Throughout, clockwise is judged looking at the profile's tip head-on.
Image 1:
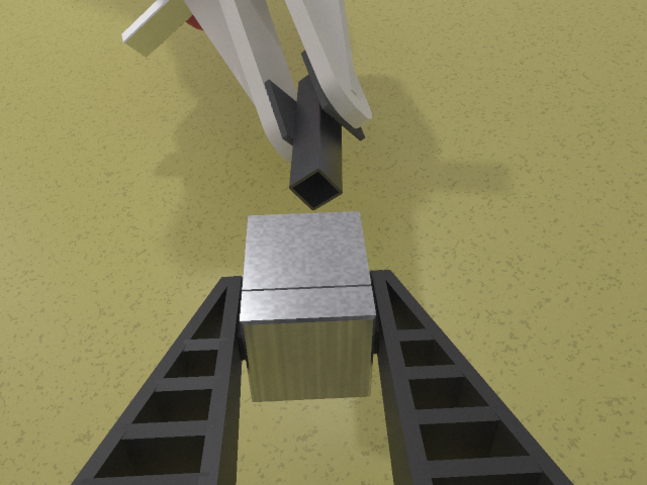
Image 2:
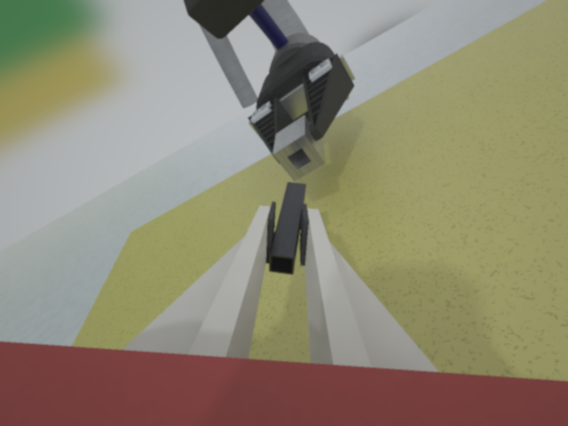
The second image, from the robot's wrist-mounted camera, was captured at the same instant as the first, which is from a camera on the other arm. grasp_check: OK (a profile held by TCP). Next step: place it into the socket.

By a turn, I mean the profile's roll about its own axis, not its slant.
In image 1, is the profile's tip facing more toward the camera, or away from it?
toward
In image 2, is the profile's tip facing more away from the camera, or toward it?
away
